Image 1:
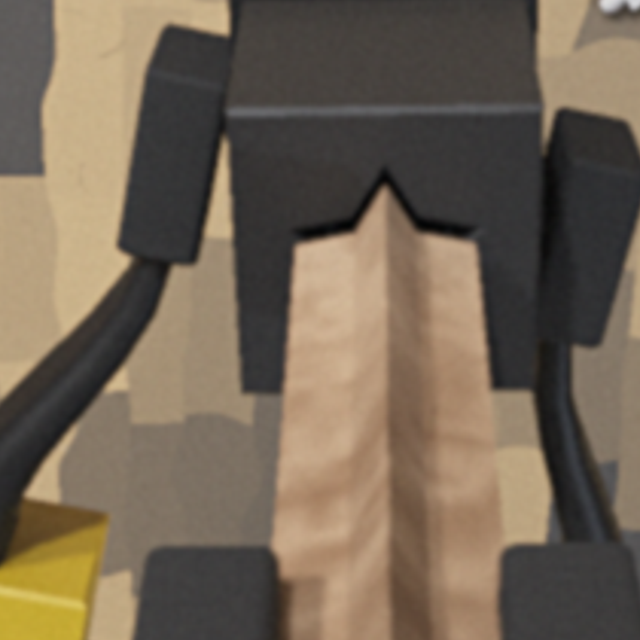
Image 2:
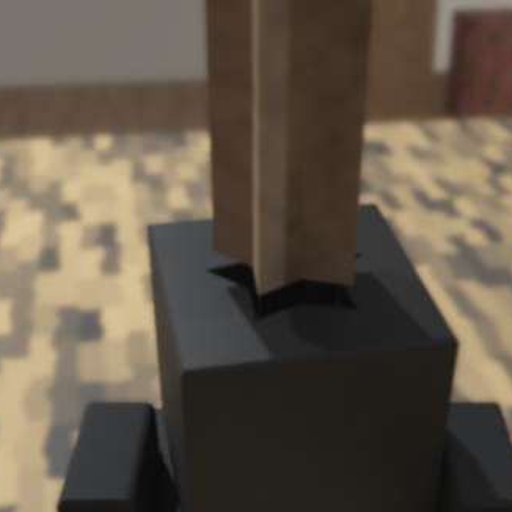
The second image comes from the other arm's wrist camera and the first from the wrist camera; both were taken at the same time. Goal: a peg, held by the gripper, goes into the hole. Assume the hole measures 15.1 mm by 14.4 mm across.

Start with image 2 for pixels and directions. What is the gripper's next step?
It's lined up and straight, so slide it straight in.
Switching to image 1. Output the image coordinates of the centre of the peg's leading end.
[386, 271]
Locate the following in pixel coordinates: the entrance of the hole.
[385, 258]
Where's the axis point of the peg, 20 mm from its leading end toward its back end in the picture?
[387, 397]
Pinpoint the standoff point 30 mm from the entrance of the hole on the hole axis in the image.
[387, 455]
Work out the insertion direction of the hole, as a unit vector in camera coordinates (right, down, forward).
[0.01, -0.53, 0.85]
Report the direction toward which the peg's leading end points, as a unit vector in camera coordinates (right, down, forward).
[0.01, -0.53, 0.85]
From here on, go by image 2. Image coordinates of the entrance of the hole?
[291, 276]
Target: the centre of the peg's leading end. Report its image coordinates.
[291, 255]
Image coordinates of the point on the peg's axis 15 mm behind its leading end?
[294, 104]
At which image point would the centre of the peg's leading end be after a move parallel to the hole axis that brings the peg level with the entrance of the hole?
[291, 276]
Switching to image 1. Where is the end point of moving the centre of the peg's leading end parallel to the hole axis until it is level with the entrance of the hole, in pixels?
[385, 258]
